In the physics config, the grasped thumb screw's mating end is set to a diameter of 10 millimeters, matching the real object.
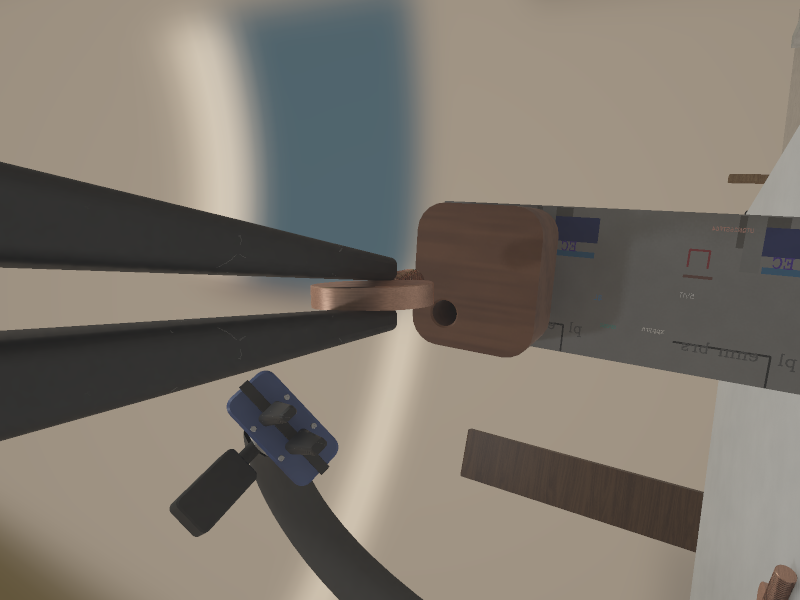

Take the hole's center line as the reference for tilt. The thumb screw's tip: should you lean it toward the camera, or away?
toward

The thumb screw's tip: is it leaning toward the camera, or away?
away

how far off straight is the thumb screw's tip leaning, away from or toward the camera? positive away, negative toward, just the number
+11°

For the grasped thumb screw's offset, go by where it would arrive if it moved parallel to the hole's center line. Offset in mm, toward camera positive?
5.3 mm

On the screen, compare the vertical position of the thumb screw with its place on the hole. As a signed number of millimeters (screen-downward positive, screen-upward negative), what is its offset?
-14.9 mm
